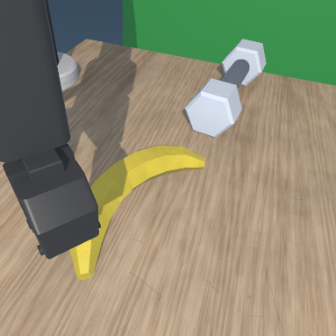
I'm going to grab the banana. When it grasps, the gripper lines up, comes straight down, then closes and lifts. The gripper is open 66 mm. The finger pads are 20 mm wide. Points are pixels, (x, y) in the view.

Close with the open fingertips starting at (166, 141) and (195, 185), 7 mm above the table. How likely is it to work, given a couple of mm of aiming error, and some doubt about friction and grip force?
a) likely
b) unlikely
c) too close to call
a
